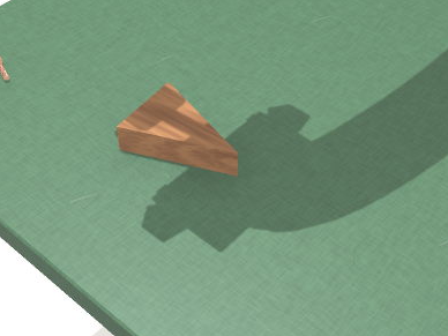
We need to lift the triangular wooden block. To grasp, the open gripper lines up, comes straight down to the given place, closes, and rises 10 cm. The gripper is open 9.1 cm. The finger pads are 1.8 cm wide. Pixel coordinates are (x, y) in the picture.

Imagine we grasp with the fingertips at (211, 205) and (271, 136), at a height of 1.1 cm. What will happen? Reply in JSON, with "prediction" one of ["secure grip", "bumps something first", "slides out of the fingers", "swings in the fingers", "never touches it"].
{"prediction": "secure grip"}
